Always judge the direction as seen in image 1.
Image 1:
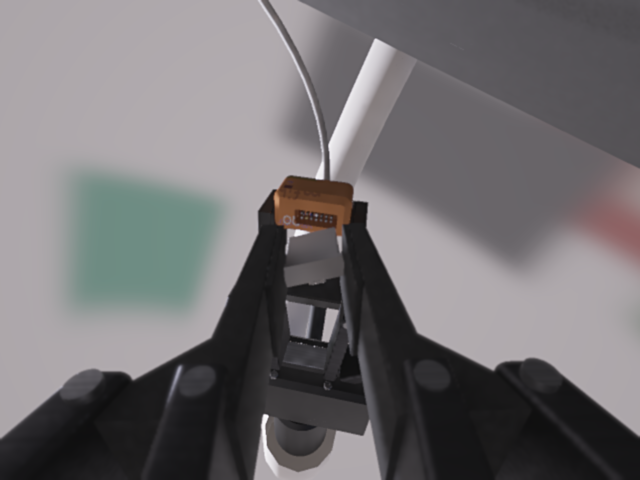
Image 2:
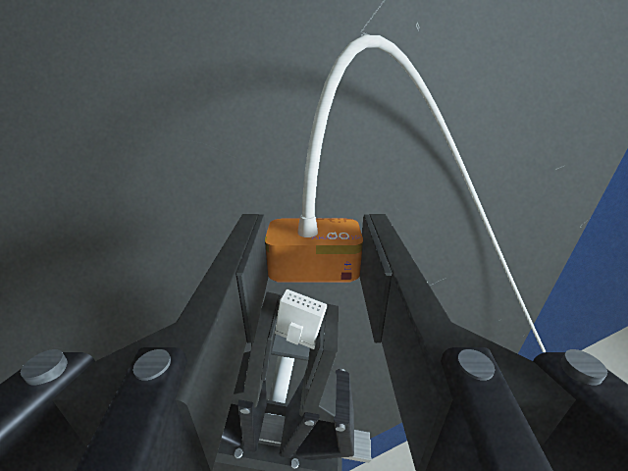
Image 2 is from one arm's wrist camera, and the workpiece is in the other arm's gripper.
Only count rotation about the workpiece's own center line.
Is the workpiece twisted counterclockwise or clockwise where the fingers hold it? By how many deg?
13° counterclockwise
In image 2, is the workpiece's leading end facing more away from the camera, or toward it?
toward
